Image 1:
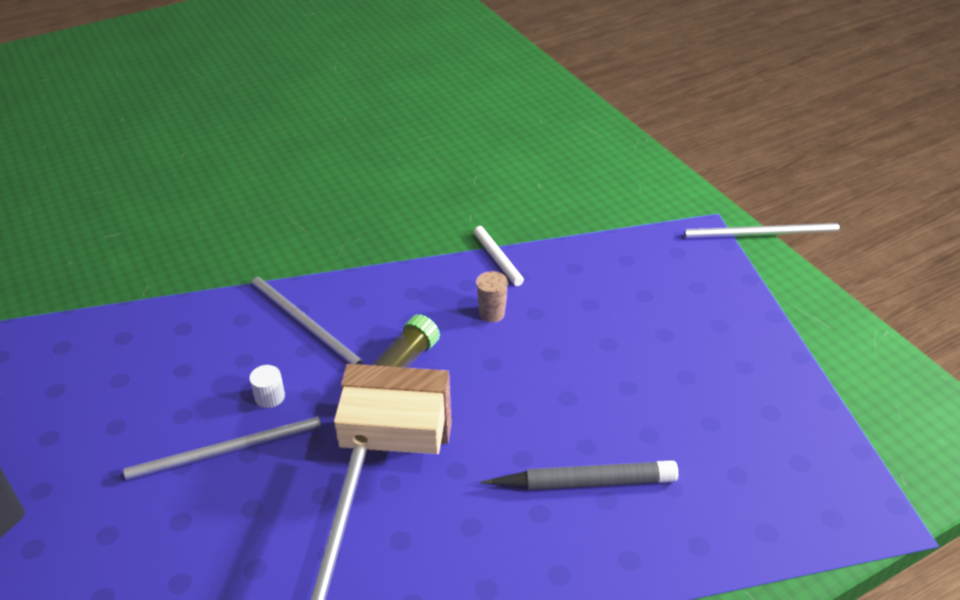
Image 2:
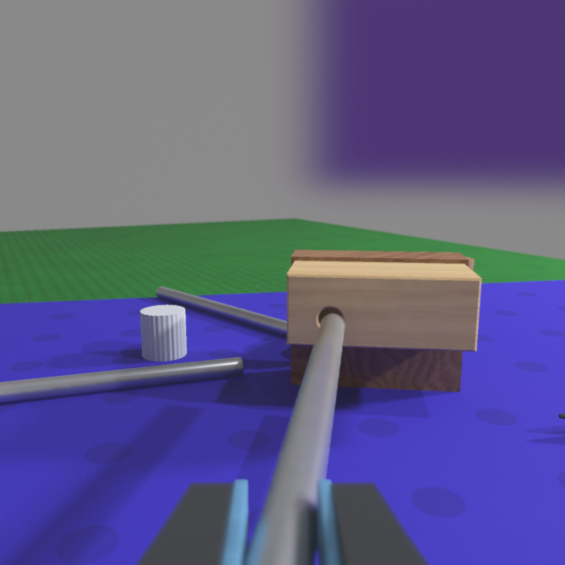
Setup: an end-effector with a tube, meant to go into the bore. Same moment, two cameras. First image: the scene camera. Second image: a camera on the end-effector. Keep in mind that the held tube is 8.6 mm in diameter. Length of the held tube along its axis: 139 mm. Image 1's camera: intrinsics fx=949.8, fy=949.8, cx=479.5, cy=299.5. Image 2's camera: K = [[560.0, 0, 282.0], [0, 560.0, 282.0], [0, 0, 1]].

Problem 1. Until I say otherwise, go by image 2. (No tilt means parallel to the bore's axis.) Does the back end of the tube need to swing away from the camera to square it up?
Yes
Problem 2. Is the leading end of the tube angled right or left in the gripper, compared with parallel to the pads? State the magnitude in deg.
right, 7.9°
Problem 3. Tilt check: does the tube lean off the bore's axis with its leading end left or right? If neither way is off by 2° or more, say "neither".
neither
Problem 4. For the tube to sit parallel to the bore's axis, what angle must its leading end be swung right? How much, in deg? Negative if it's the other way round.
-1.3
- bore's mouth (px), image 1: [360, 439]
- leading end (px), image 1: [360, 448]
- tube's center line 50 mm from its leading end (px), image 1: [343, 508]
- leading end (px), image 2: [332, 325]
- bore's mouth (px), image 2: [330, 319]
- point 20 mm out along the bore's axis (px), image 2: [328, 335]
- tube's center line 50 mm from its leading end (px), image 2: [323, 367]
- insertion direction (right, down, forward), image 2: [0.12, -0.20, 0.97]
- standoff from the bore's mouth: 7 mm
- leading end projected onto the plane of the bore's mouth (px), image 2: [333, 320]
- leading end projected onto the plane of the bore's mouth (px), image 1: [362, 439]
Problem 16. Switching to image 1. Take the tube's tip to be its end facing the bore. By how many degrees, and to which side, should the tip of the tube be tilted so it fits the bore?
1.6° to the left
